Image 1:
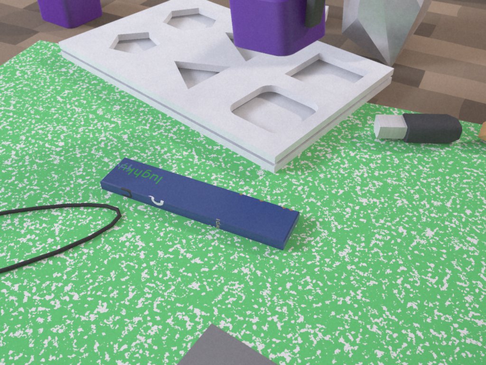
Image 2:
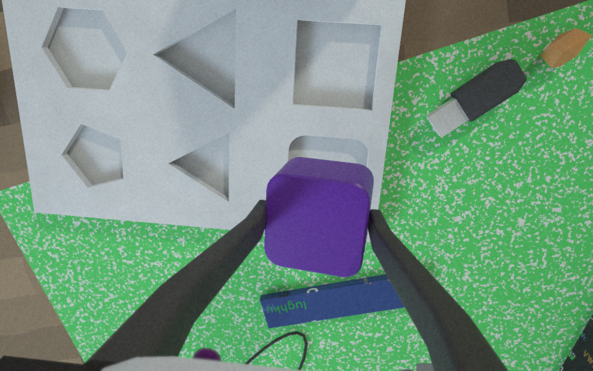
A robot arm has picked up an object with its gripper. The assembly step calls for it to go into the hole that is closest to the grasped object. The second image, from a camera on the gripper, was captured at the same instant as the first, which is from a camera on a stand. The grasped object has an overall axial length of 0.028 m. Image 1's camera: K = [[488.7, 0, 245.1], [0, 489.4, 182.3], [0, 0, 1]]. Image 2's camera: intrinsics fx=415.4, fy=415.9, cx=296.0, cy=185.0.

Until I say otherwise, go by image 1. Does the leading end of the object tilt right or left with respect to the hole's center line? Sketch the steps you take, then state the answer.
Leading end at (279, 39)
20 mm back along its center line: (277, 3)
If it were straight, that would be at (281, 4)
The difference has a component of 4.5 px left
At about 1.88 px/mm, that's 4.5 / 1.88 = 2.4 mm
Its back end leans asin(2.4 / 20) = 7° that way, so its leading end points right
=> right
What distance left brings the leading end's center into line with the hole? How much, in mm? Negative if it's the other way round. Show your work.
Leading end at (279, 39), hole at (274, 107)
Gap along the axis ≈ 44.1 mm
Pushed straight in, it lands at (275, 107)
Its miss has a component of 1.3 px right
Scale that way ≈ 1.62 px/mm
Offset = 1.3 / 1.62 = 0.8 mm
=> +0.8
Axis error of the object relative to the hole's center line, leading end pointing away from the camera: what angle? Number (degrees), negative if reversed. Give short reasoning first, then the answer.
If it were straight, the object would be seen about 65° from end-on
It's seen about 70° from end-on
Its back end leans 70 - 65 = 5° farther from the camera, so its leading end points closer to the camera
=> -5
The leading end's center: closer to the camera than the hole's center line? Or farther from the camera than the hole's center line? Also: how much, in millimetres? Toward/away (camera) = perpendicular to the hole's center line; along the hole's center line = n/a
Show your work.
Image 1: leading end at (279, 39), hole at (274, 107)
Image 2: leading end at (325, 202), hole at (326, 176)
Let g be the gap along the axis, d the offset away from image 1's camera, and s the offset to the right in image 1
s ≈ 0.8 mm
In image 1 it looks 37.4 mm out along the axis: 0.84 g + 0.54 d = 37.4
In image 2 it looks 12.1 mm out along the axis: 0.29 g - 0.79 d - 0.54 s = 12.1
Solving: g = 44.3 mm, d = 0.4 mm
=> farther, 0.4 mm
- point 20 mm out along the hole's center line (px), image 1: (275, 78)
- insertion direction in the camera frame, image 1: [-0.01, 0.75, 0.66]
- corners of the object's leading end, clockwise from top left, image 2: (286, 156), (374, 166), (364, 247), (282, 235)
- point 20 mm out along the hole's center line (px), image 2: (325, 187)
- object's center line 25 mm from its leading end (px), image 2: (315, 224)
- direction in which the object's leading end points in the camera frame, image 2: [0.23, -0.30, 0.93]
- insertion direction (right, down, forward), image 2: [0.08, -0.31, 0.95]
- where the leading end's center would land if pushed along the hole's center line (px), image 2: (326, 174)
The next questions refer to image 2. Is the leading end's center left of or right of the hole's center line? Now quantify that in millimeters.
right, 0.4 mm
